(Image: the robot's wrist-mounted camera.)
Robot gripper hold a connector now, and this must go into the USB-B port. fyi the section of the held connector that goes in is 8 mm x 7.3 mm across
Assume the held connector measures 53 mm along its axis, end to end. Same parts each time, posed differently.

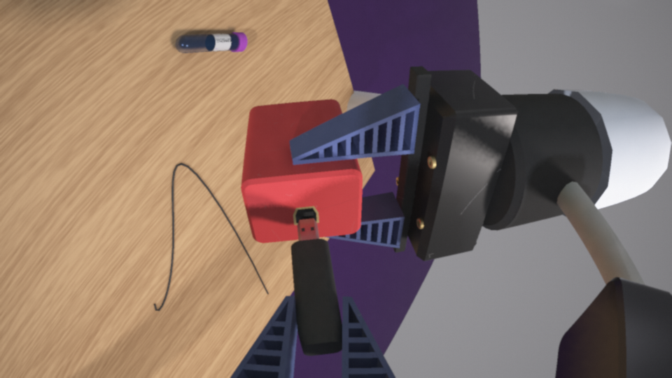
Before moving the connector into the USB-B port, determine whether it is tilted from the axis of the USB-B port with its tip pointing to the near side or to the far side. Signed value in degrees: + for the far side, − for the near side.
0.0
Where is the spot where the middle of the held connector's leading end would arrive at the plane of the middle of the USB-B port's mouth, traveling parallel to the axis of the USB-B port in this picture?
(306, 219)

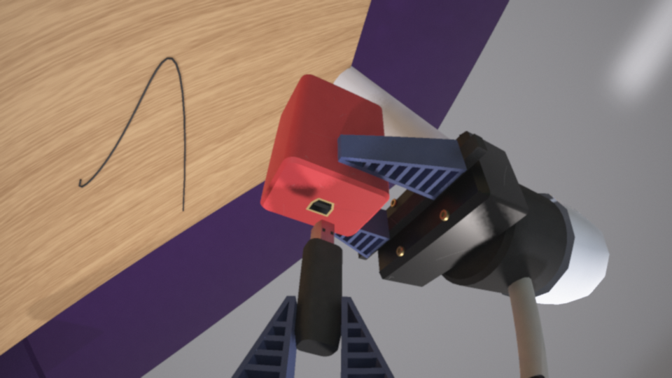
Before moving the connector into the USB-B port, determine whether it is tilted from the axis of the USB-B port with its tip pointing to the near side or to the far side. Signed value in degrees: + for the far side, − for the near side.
10.6
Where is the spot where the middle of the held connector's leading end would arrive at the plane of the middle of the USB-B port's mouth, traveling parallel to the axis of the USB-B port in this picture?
(325, 208)
